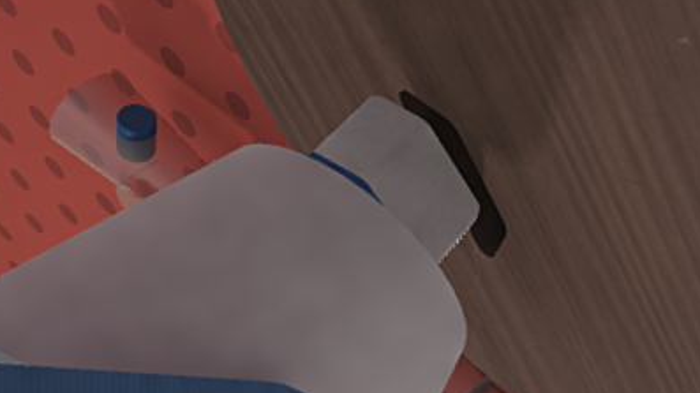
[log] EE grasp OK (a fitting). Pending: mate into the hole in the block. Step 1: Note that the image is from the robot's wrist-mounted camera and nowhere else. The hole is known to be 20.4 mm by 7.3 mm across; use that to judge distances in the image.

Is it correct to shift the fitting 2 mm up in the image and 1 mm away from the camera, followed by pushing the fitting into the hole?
Not yet. That move goes the wrong way. Tilt the fitting's tail end 10 degrees up in the image and 3 degrees away from the camera, pivoting on its leading end. Twist it 4 degrees counterclockwise, as seen from its tail end. Shift the fitting 2 mm down in the image and 1 mm away from the camera. Then slide it straight in.
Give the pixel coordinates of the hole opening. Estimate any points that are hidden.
(460, 177)
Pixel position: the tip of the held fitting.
(437, 165)
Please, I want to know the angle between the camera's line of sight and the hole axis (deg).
61
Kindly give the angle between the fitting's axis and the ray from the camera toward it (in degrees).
59
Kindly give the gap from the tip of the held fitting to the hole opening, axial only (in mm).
2
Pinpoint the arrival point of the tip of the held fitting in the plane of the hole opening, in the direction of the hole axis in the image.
(450, 156)
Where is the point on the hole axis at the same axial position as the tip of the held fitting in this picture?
(448, 186)
